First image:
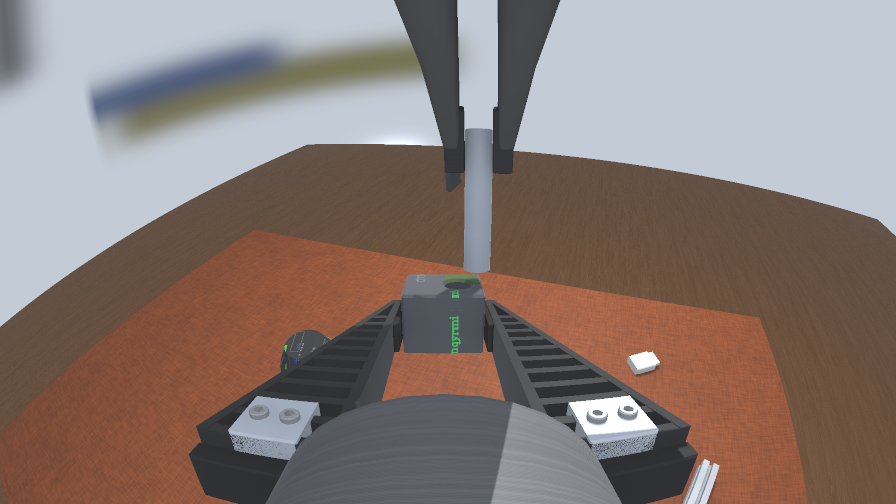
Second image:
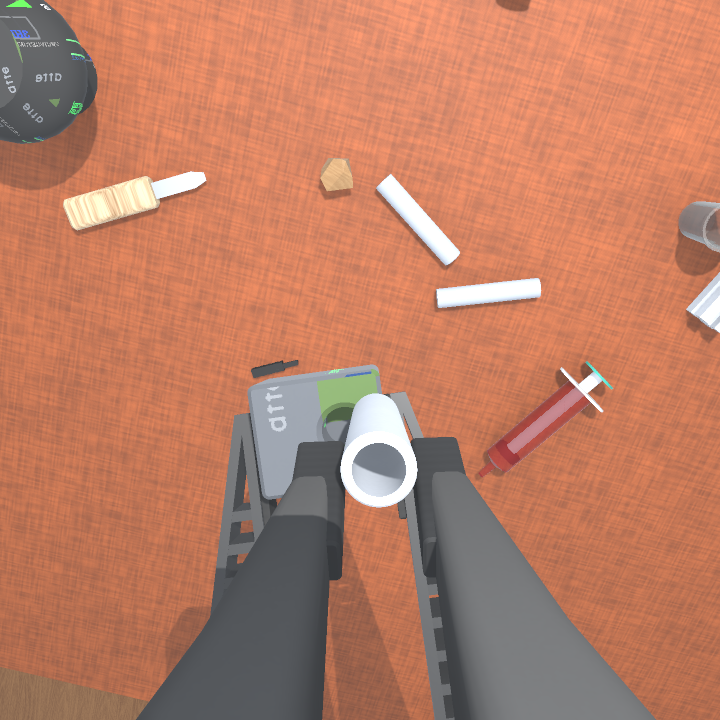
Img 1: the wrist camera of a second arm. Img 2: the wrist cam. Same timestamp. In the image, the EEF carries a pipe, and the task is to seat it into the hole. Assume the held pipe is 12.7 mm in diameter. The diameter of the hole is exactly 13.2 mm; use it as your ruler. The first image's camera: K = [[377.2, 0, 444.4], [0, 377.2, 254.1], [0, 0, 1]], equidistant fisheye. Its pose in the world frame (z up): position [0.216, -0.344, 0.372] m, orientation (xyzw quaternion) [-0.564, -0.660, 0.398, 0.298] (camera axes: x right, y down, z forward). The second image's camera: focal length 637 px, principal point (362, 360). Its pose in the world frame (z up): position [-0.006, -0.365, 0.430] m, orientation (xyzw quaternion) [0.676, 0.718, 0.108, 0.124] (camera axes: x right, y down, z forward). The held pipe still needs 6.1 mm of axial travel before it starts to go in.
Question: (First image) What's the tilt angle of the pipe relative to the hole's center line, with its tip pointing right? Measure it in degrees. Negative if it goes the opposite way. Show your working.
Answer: Tip at (476, 269)
50 mm back along its center line: (478, 164)
If it were straight, that would be at (478, 164)
The difference has a component of 0.3 px right
At about 2.17 px/mm, that's 0.3 / 2.17 = 0.1 mm
Its tail end leans asin(0.1 / 50) = 0° that way
Answer: 0

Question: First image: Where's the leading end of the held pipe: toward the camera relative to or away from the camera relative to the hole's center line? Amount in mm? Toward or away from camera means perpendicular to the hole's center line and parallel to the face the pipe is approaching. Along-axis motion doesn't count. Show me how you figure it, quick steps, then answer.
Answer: Tip at (476, 269), hole at (458, 283)
Gap along the axis ≈ 6.1 mm
Pushed straight in, it lands at (476, 281)
Its miss has a component of 2.7 px away from the camera
Scale that way ≈ 0.65 px/mm
Offset = 2.7 / 0.65 = 4.2 mm
Answer: Away, 4.2 mm

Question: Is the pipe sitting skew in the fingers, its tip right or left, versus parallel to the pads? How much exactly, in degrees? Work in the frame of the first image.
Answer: 0°

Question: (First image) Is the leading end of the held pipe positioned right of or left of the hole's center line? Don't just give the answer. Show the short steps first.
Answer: Tip at (476, 269), hole at (458, 283)
Gap along the axis ≈ 6.1 mm
Pushed straight in, it lands at (476, 281)
Its miss has a component of 18.3 px right
Scale that way ≈ 2.07 px/mm
Offset = 18.3 / 2.07 = 8.8 mm
Answer: Right

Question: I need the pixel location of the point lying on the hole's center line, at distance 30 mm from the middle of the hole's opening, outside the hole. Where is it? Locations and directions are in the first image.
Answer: (458, 221)

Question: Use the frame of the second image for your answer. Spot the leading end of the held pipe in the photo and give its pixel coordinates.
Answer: (375, 416)

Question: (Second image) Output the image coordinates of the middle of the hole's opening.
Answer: (345, 430)

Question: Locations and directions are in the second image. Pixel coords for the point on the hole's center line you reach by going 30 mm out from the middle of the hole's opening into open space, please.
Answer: (339, 450)

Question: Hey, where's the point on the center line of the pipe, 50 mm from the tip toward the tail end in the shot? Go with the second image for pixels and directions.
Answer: (377, 451)

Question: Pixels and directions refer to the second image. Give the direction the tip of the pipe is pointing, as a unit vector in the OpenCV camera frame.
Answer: [0.01, -0.04, 1.00]

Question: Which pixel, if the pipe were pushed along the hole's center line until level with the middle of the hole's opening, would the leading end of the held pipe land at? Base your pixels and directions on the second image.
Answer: (375, 414)
